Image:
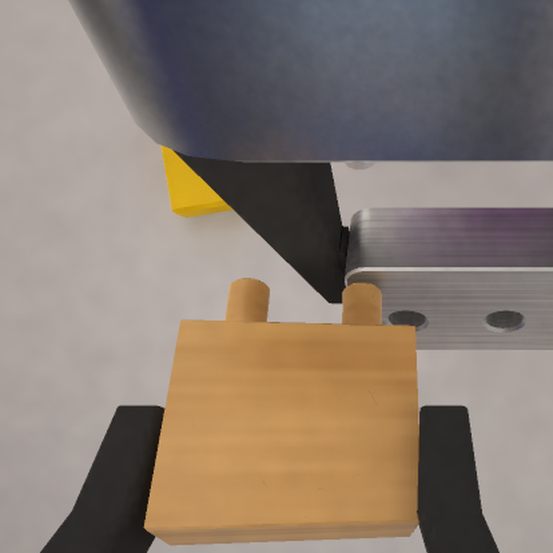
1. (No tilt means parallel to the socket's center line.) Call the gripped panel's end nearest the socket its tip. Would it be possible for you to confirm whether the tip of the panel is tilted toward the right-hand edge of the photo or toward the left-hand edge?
It is tilted toward the left-hand edge.
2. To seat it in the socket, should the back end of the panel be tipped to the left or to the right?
left
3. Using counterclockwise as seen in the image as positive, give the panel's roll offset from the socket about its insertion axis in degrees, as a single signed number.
-10
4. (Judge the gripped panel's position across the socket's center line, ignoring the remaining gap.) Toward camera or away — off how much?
12.2 mm toward the camera.
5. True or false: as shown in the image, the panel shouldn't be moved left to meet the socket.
True
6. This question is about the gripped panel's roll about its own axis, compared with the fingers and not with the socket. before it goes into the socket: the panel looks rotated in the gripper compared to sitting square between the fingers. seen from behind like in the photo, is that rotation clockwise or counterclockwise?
clockwise
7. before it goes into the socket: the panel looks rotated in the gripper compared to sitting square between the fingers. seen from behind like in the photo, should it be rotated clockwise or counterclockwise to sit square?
counterclockwise
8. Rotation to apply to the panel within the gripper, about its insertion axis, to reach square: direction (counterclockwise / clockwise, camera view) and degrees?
counterclockwise, 10°
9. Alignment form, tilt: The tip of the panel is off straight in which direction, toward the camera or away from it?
The tip is off straight by 2° toward the camera.
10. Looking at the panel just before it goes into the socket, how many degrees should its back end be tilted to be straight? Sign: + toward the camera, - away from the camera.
+2°
